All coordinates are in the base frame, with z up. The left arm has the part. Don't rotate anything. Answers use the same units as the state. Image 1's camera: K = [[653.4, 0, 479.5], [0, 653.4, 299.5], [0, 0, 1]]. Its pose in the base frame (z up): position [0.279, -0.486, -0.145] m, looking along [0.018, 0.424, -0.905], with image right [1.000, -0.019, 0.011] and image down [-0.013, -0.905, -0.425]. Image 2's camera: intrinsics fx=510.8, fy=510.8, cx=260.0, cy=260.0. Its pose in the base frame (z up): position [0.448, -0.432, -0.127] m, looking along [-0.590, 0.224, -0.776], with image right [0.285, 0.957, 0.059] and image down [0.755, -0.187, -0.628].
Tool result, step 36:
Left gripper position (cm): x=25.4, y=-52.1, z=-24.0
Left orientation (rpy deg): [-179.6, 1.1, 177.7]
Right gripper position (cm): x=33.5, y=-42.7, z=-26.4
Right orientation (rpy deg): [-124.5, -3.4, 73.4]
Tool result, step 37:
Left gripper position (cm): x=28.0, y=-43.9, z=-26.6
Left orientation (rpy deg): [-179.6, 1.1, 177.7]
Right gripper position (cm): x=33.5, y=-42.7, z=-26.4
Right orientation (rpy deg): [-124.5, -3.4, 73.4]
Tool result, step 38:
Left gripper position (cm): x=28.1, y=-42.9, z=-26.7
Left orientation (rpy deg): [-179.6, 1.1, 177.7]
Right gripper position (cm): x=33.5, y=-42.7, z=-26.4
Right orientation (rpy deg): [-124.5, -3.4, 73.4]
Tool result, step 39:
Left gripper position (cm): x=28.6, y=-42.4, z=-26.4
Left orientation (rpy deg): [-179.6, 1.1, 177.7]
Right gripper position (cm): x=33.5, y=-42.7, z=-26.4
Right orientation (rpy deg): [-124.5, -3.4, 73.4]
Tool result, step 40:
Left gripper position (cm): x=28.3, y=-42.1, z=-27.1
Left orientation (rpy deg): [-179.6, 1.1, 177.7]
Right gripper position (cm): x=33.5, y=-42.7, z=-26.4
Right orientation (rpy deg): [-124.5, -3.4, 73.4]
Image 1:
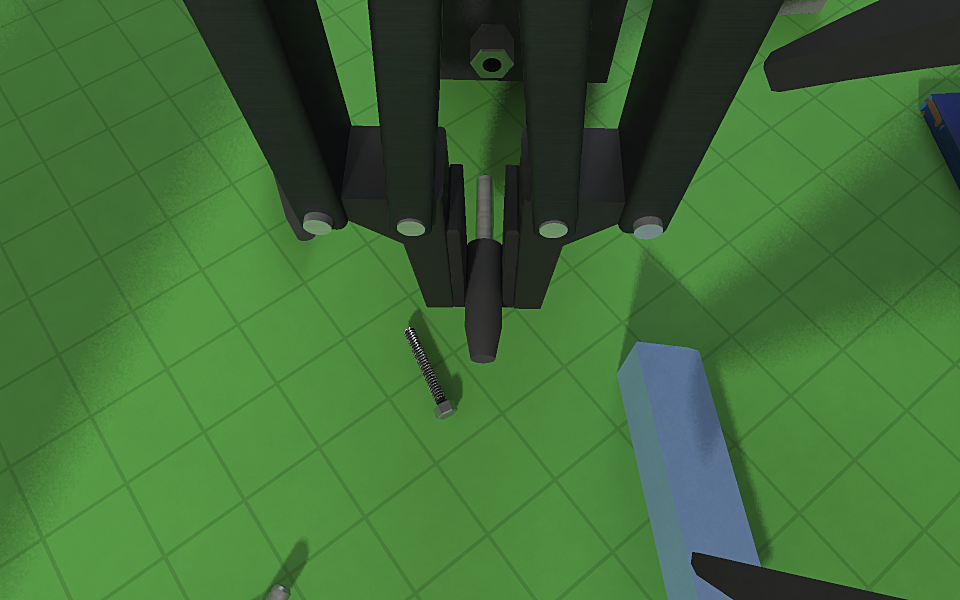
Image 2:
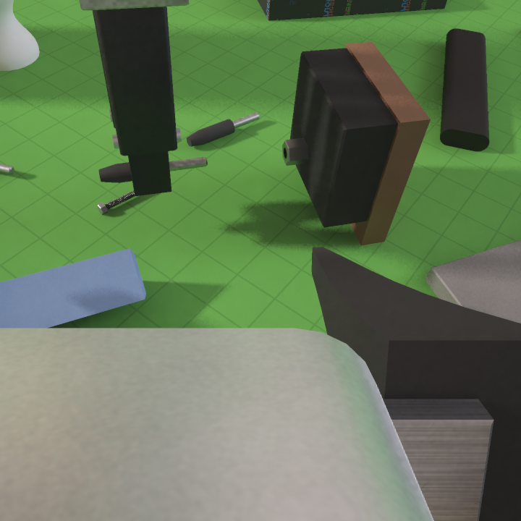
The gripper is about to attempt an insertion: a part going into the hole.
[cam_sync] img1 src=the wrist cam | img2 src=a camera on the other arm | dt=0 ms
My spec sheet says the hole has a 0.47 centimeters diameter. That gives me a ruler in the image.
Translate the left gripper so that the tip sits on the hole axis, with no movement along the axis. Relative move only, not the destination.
x=0.1, y=0.0, z=0.0
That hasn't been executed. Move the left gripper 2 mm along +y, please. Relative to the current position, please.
x=0.0, y=0.2, z=0.0
